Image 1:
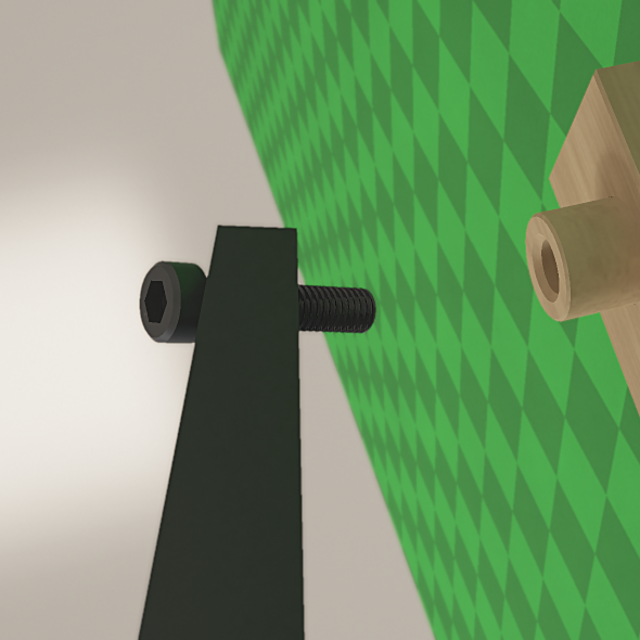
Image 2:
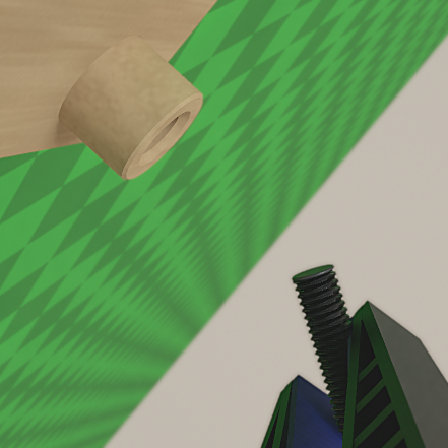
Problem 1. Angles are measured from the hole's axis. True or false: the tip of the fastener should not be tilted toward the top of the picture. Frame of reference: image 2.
True

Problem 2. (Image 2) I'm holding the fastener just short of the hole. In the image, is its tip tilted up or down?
Up

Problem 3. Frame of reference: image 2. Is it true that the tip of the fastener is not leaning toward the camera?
No

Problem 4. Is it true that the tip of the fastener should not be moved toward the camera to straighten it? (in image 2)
Yes

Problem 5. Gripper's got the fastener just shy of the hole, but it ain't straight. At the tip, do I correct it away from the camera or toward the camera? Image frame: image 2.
Away
